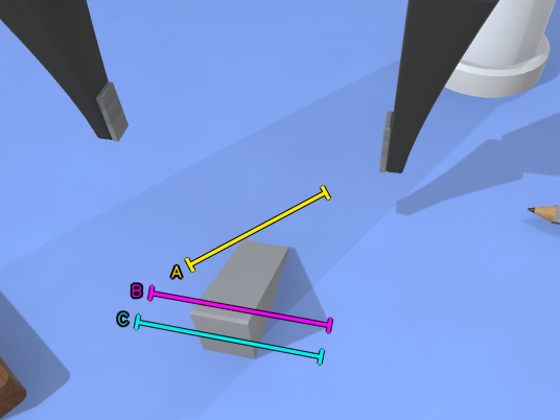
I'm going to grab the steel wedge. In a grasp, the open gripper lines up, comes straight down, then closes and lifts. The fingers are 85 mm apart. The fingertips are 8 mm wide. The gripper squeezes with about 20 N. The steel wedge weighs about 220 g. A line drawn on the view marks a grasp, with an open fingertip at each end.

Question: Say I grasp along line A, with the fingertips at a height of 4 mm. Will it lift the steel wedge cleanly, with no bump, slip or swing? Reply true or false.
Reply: false
